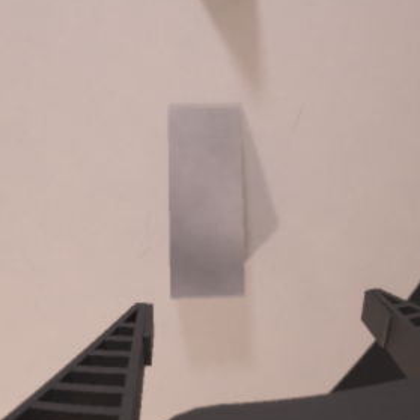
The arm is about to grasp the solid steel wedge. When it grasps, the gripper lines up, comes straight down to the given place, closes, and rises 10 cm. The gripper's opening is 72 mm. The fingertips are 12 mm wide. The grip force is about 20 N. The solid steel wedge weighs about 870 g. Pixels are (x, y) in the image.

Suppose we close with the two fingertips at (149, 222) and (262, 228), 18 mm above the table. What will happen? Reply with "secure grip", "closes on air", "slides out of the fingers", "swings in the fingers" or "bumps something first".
secure grip
